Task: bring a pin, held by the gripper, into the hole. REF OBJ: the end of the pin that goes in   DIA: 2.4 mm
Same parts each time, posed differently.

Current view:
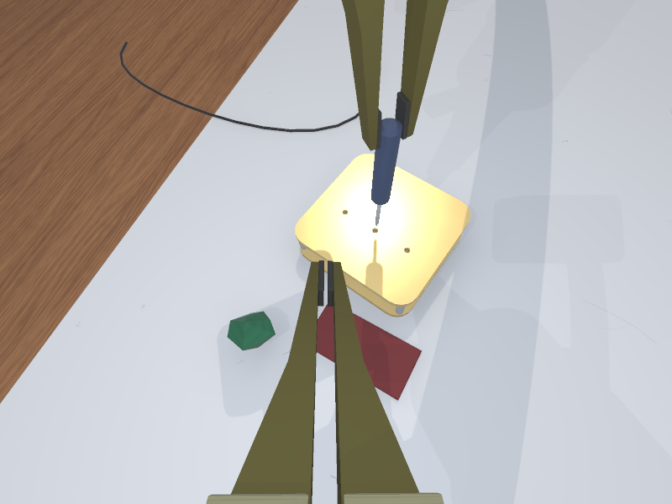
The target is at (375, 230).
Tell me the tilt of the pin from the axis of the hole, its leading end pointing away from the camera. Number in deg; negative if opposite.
2
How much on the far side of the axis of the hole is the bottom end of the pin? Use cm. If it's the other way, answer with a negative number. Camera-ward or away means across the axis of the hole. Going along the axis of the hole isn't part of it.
-0.09
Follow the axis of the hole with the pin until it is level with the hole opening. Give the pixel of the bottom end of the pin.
(375, 231)
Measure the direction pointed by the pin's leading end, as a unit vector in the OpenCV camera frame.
[0.03, 0.41, 0.91]
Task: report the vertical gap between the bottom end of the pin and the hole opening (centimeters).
0.75 cm

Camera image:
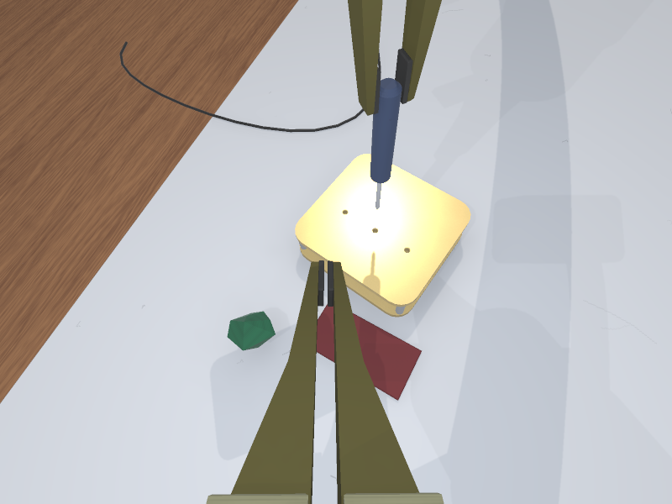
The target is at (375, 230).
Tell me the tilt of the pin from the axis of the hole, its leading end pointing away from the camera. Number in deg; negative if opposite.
0
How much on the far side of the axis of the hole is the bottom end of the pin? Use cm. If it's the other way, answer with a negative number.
0.00
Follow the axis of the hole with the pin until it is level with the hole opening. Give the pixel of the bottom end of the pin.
(375, 230)
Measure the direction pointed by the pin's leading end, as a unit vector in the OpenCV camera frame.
[0.05, 0.44, 0.90]
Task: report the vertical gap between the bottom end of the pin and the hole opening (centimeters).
2.34 cm

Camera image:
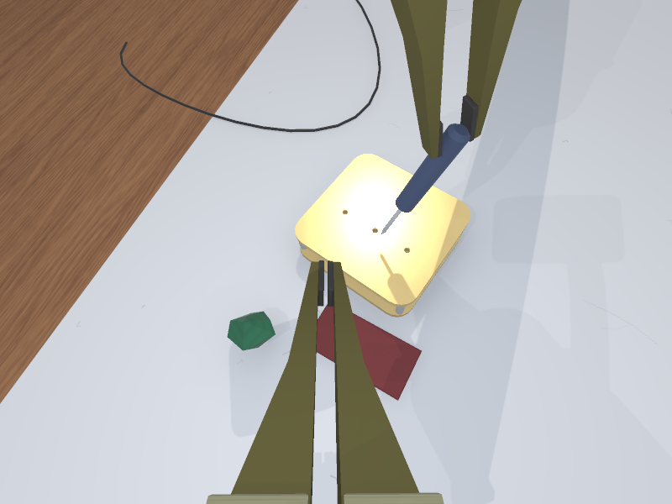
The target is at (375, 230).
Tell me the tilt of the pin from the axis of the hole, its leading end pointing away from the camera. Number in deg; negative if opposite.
-4
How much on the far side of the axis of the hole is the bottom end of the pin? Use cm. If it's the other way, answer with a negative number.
-0.84
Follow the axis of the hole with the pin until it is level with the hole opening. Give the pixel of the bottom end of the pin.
(380, 243)
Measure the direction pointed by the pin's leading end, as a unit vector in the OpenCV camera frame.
[-0.26, 0.44, 0.86]
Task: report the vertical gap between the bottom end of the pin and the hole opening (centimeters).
1.10 cm

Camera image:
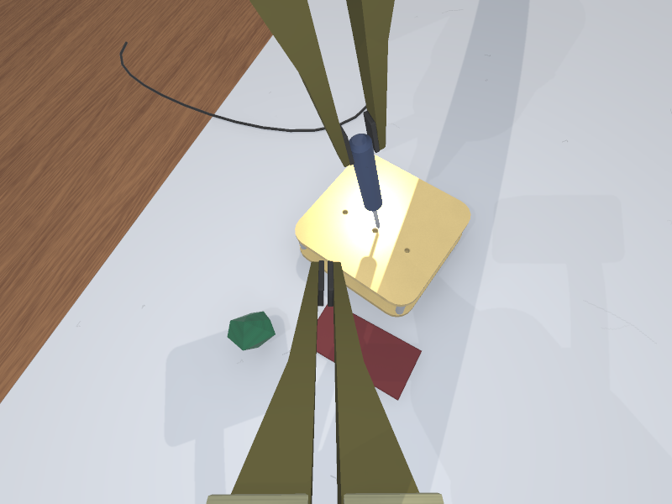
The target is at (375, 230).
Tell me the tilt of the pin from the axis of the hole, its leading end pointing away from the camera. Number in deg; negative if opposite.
5
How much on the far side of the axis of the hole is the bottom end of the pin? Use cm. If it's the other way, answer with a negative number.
0.06
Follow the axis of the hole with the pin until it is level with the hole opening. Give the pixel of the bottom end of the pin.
(378, 230)
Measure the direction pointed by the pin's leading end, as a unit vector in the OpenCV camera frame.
[0.20, 0.37, 0.91]
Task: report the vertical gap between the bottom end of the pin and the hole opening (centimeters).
0.18 cm

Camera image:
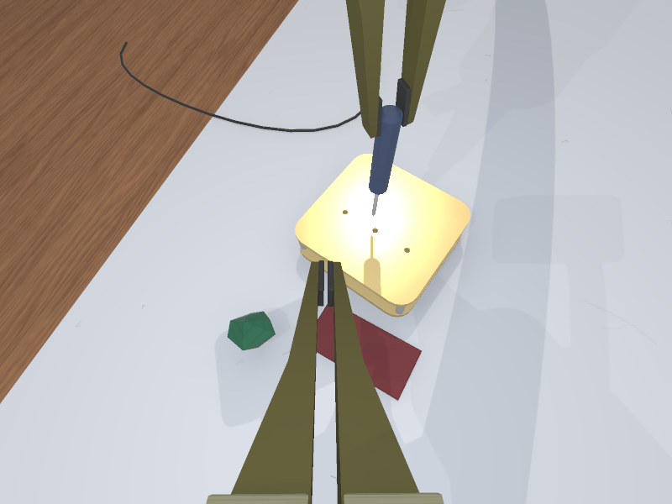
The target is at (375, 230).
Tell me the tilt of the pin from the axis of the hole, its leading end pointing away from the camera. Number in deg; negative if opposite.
2
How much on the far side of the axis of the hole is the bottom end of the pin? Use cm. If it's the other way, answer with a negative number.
0.37
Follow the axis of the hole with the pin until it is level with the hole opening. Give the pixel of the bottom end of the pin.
(372, 225)
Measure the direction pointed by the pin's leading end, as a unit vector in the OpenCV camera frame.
[0.01, 0.41, 0.91]
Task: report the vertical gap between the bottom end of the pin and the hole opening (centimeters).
1.03 cm

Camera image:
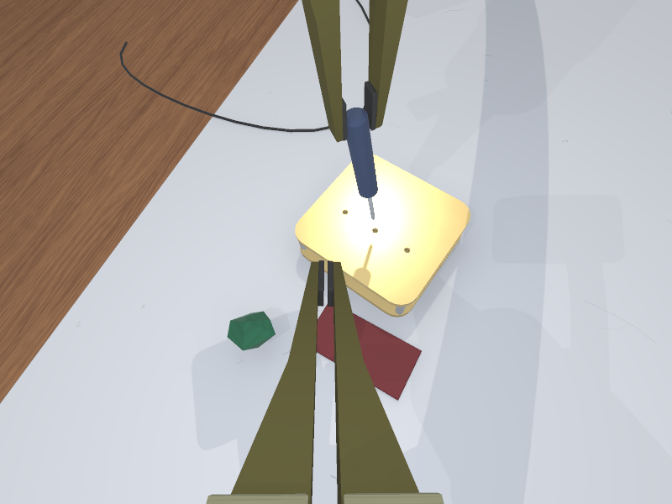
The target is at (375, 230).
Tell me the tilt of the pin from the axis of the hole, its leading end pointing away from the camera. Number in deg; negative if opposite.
2
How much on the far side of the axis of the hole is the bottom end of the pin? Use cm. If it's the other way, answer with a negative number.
-0.08
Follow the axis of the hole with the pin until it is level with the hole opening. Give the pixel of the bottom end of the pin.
(372, 231)
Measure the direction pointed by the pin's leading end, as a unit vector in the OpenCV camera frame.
[0.18, 0.41, 0.89]
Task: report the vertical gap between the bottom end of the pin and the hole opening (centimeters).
1.37 cm

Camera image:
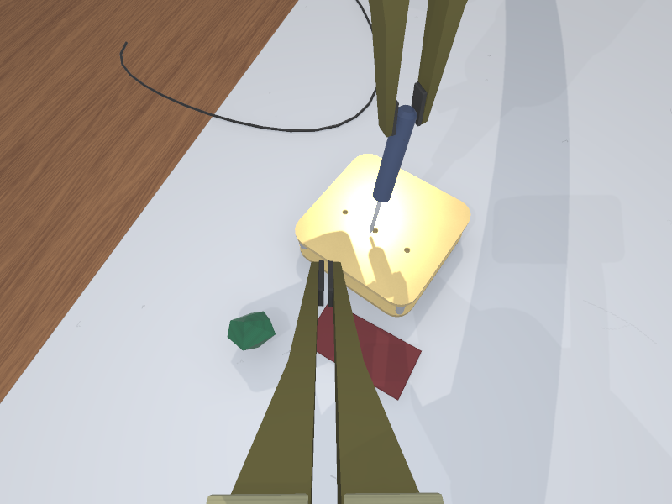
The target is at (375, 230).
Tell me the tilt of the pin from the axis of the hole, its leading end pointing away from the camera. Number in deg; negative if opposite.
-12
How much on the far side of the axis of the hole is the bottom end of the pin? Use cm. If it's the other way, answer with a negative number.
-0.31
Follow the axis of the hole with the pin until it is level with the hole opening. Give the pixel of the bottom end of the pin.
(370, 234)
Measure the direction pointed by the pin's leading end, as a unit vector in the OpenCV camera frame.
[-0.12, 0.60, 0.79]
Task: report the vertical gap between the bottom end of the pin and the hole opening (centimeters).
0.17 cm

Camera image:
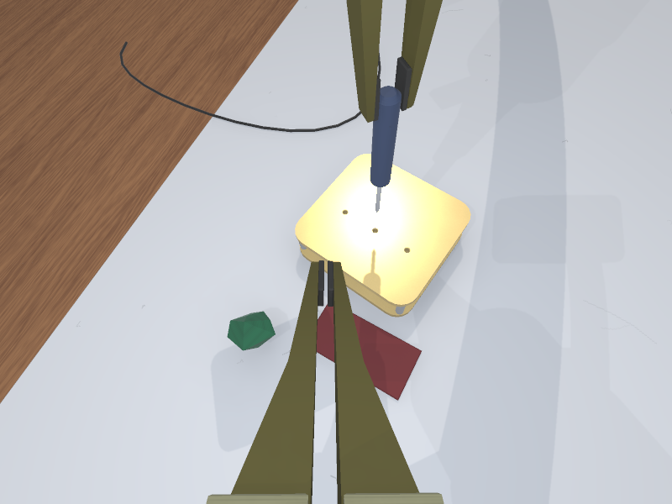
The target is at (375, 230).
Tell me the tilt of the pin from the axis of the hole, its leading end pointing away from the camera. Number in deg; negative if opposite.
1
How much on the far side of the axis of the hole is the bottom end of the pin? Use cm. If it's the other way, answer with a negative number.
0.00
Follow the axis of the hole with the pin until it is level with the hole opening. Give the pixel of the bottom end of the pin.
(375, 230)
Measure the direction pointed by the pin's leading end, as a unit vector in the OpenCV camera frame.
[0.05, 0.43, 0.90]
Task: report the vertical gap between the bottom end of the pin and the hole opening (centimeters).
2.07 cm
